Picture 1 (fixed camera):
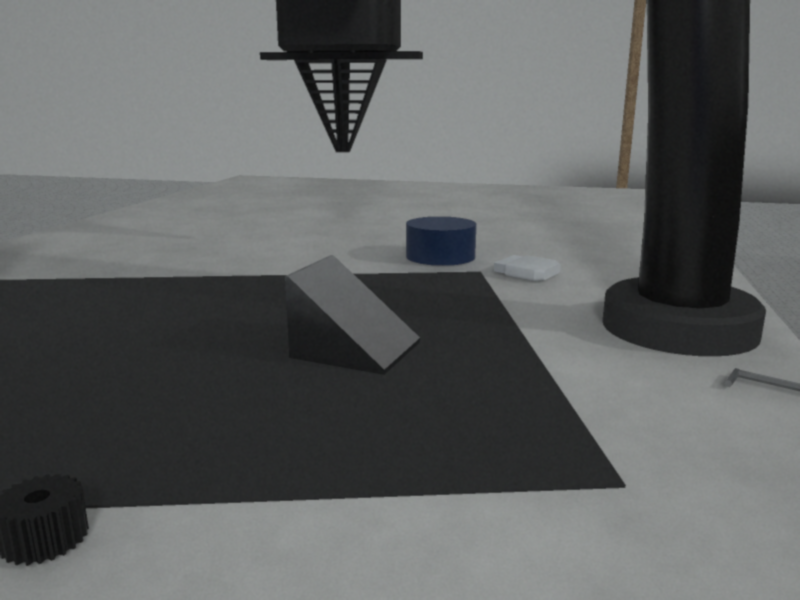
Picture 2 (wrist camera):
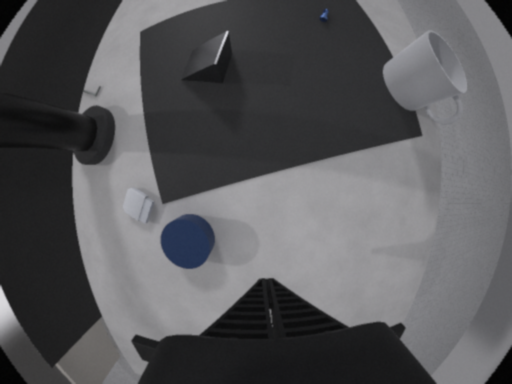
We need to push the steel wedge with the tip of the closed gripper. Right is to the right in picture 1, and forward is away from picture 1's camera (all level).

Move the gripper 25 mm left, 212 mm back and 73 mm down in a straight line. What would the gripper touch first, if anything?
Nothing
